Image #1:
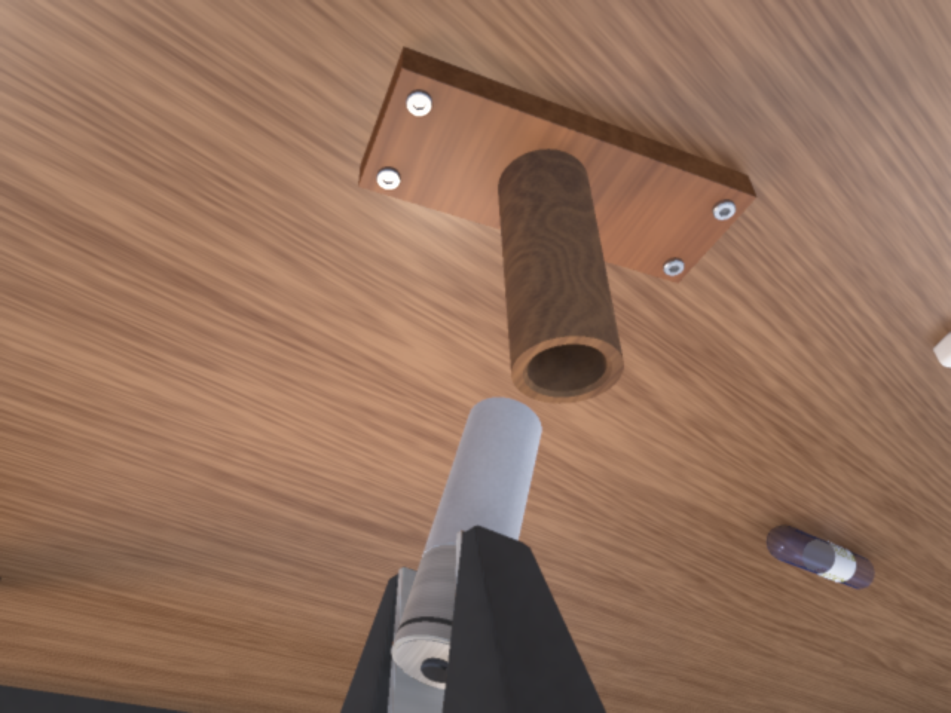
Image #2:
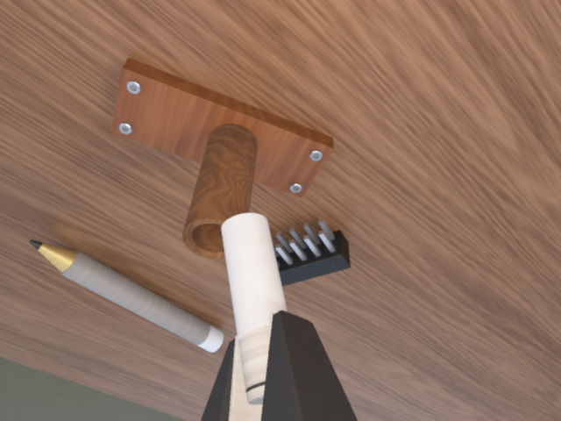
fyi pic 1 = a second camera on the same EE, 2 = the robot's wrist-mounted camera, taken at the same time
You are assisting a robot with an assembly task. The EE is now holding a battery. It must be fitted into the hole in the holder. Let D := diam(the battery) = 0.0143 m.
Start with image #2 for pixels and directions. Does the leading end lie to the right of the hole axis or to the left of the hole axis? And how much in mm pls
8.7 mm right
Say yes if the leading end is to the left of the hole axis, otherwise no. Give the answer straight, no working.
no
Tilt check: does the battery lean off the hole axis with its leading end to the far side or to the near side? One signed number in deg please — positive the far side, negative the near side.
-10
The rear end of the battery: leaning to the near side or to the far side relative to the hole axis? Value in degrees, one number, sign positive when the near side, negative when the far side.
-10
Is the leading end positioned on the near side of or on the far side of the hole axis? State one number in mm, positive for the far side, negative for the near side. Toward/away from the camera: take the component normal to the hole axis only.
-13.8
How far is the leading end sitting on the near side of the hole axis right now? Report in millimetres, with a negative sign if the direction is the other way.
13.8
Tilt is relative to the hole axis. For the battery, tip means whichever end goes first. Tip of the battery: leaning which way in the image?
Left
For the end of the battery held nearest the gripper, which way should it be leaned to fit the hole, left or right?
left
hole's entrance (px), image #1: (567, 371)
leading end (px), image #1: (505, 423)
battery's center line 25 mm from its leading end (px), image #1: (477, 526)
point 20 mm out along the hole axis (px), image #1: (580, 468)
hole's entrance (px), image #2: (213, 240)
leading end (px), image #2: (244, 224)
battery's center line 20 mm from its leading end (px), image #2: (255, 285)
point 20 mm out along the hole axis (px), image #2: (203, 291)
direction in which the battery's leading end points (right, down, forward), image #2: [-0.20, -0.83, 0.51]
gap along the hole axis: 3.4 mm
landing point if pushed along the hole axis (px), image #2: (245, 216)
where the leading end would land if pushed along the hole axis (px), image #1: (504, 409)
